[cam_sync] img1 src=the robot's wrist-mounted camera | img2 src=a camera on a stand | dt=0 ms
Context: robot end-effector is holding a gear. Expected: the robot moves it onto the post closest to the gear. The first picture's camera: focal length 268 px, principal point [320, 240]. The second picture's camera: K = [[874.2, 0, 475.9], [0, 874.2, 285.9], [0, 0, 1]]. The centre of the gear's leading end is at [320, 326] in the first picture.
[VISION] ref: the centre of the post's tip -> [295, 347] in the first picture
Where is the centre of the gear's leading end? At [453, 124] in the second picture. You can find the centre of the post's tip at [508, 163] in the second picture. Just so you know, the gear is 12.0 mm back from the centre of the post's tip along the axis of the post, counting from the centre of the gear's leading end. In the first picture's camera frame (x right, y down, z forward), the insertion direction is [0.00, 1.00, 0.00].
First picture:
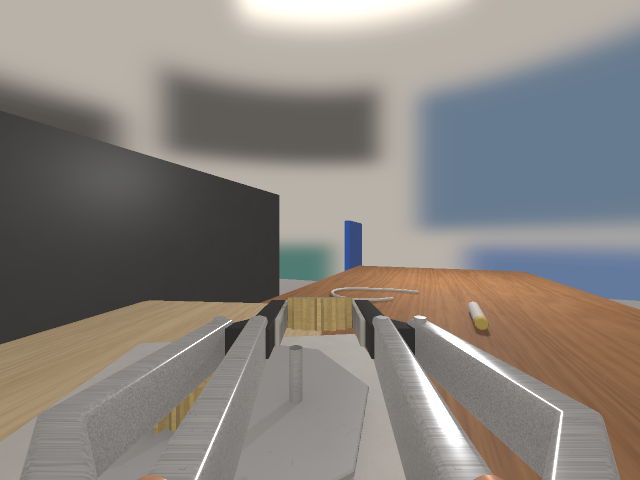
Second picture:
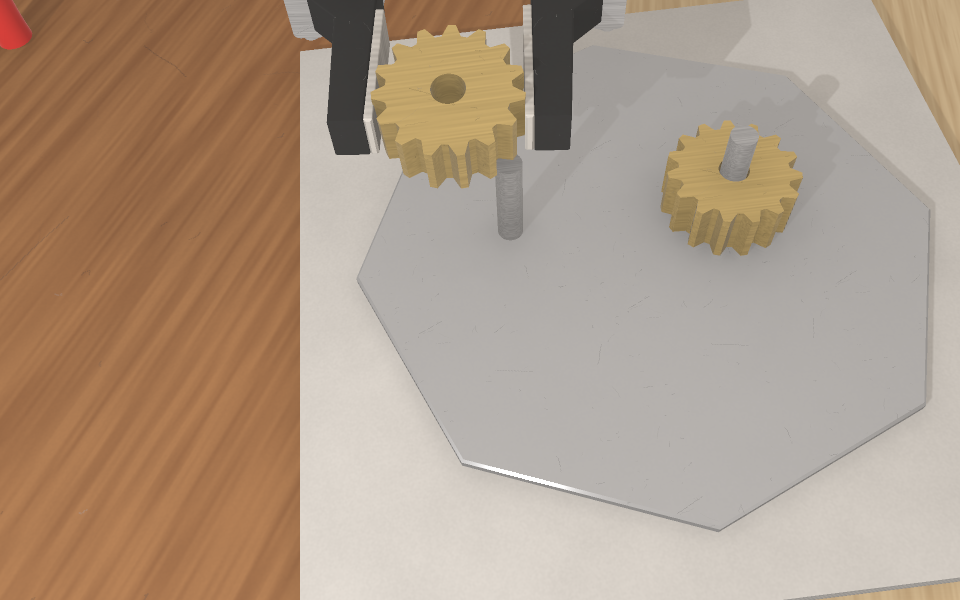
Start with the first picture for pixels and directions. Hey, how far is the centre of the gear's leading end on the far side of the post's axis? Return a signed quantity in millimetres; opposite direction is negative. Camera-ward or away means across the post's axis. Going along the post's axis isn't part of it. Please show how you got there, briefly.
The first picture: bottom at [320, 326], post at [295, 347]
The second picture: bottom at [453, 124], post at [508, 163]
Let g be the gap along the axis, d the offset away from the first picture's camera, and s the offset to the right in the first picture
s ≈ 13.0 mm
In the first picture it looks 9.9 mm out along the axis: 0.93 g + 0.37 d - 0.02 s = 9.9
In the second picture it looks 9.6 mm out along the axis: 0.65 g - 0.76 d - 0.02 s = 9.6
Solving: g = 12.0 mm, d = -2.7 mm
Answer: -2.7

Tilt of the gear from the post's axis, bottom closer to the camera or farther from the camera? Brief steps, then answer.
Bottom at [320, 326]
10 mm back along its center line: [320, 306]
If it were straight, that would be at [320, 307]
The difference has a component of 0.9 px farther from the camera
At about 0.48 px/mm, that's 0.9 / 0.48 = 1.9 mm
Its upper end leans asin(1.9 / 10) = 11° that way, so its bottom points closer to the camera
Answer: Closer
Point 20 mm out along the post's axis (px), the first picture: [295, 310]
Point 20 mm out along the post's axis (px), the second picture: [506, 106]
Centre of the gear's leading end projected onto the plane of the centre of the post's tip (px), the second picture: [456, 157]
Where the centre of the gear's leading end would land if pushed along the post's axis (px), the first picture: [320, 349]

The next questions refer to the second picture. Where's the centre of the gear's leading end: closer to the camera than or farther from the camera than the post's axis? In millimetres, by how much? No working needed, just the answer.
Farther, 2.9 mm
